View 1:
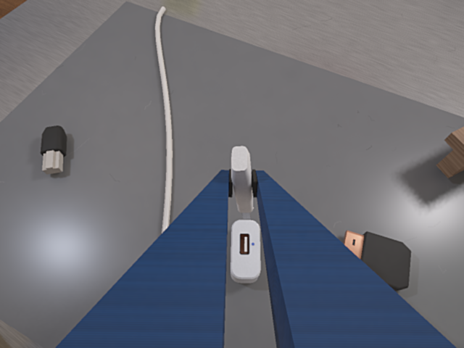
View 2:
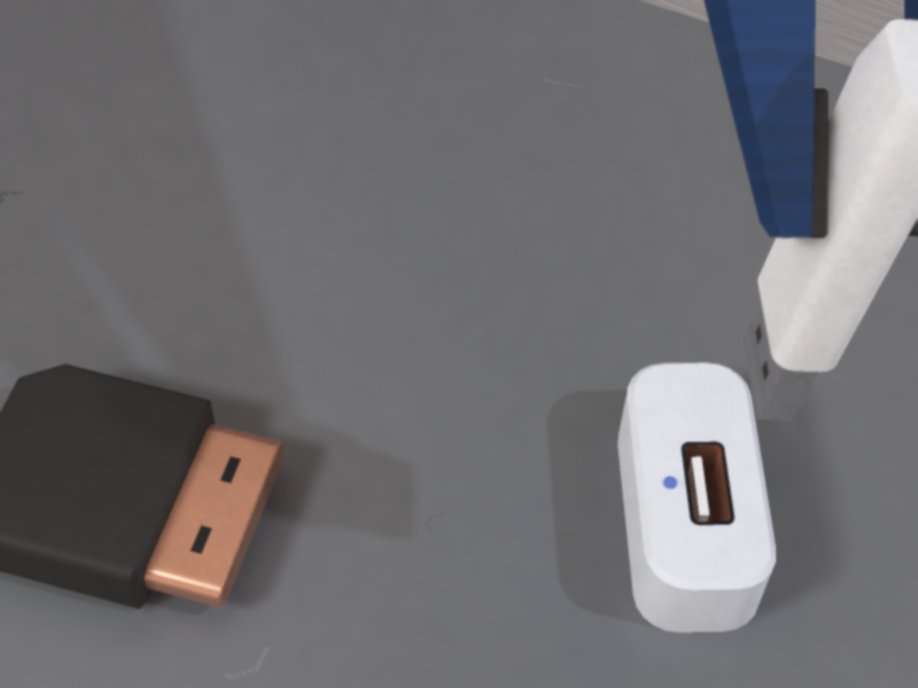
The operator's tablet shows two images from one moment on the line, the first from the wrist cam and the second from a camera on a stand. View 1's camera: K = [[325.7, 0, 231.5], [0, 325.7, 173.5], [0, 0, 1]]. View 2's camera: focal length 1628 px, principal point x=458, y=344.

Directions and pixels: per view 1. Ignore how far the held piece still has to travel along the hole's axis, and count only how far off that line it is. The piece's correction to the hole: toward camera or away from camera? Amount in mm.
Toward camera, 8.2 mm.
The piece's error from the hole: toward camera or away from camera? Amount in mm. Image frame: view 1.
Away from camera, 8.2 mm.
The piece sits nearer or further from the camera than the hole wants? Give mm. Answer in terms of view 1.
Further, 8.2 mm.
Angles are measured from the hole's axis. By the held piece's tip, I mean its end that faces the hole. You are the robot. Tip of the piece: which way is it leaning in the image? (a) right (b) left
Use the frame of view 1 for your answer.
a
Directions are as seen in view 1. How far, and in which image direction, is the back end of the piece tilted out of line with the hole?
6° to the left
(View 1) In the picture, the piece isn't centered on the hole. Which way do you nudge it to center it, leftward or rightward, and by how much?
Rightward, 1.4 mm
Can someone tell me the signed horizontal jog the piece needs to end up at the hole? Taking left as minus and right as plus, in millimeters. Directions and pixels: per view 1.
+1.4 mm
